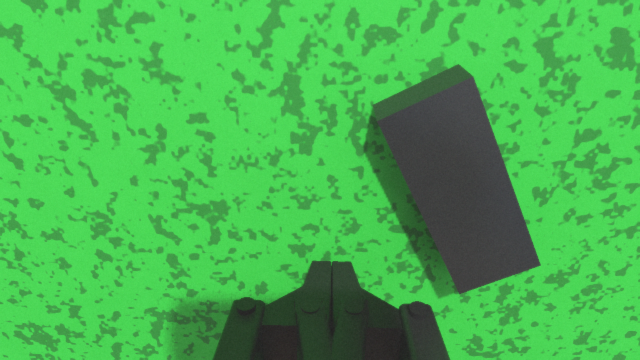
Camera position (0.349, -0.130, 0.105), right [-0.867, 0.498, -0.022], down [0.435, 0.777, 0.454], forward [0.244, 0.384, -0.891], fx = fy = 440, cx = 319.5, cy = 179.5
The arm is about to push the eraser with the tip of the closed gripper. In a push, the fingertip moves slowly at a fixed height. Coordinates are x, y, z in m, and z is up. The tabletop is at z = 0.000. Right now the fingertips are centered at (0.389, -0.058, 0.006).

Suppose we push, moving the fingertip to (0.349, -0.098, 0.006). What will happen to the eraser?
It slides, and turns clockwise by about 25° (seen from above).

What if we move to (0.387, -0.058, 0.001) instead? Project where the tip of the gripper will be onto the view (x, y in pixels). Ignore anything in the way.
(337, 266)

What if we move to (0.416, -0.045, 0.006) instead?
(275, 341)
